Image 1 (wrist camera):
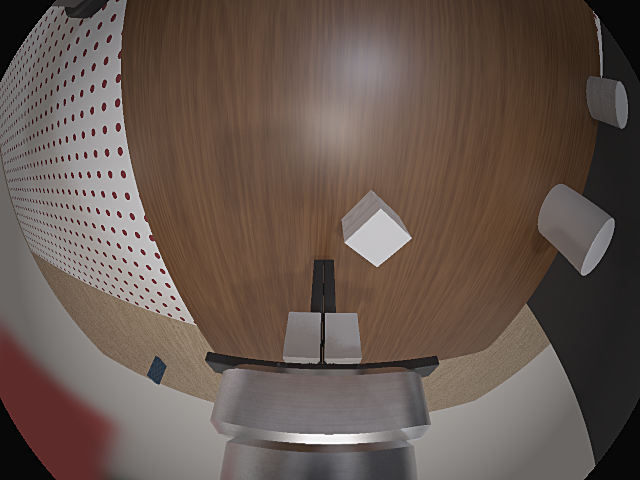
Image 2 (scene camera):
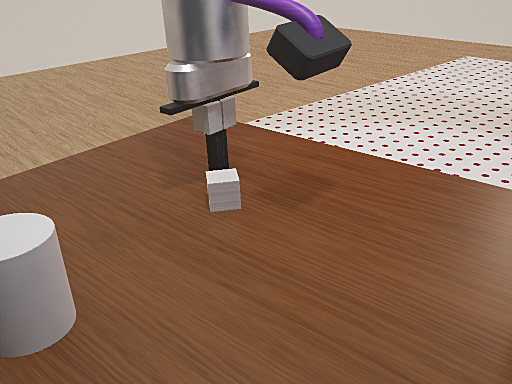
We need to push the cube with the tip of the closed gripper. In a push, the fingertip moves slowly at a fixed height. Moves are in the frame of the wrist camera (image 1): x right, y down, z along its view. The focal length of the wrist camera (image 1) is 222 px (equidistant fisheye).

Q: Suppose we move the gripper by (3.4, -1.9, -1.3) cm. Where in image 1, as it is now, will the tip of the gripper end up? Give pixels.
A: (373, 242)

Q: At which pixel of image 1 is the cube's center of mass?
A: (374, 227)

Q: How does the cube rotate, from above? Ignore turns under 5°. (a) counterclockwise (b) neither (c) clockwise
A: a

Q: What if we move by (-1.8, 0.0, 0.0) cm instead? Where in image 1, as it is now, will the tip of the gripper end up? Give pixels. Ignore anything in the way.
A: (298, 267)

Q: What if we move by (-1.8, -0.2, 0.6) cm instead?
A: (300, 263)
